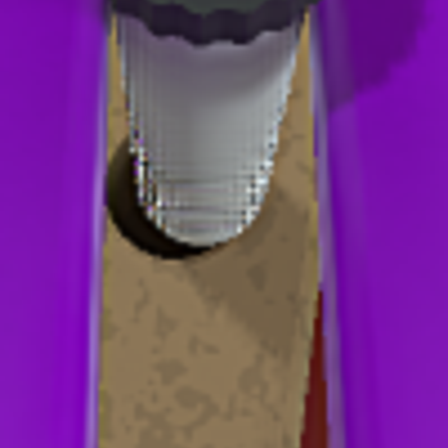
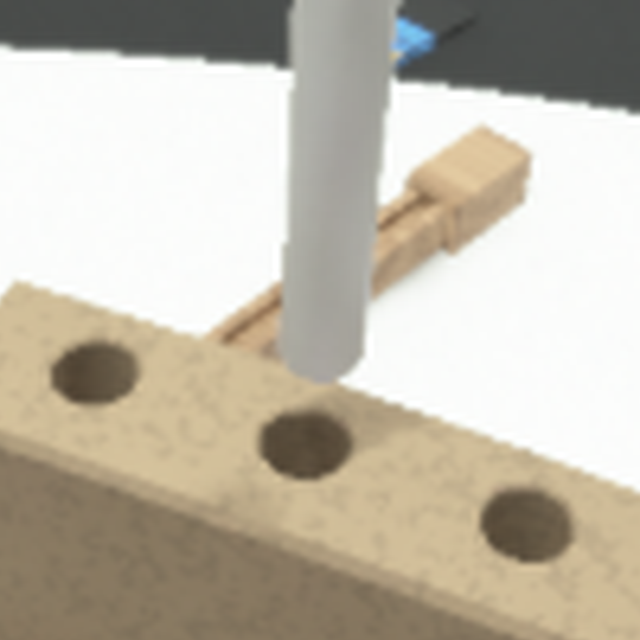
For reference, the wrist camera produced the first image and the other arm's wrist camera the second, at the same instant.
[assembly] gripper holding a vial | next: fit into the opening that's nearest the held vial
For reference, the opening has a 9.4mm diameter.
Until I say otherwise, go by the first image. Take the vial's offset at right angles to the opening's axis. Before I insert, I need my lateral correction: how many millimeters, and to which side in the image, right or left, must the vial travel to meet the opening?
2 mm, left
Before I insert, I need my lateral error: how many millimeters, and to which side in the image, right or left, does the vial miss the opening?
2 mm, right
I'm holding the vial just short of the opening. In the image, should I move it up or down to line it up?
up
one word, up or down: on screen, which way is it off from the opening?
down
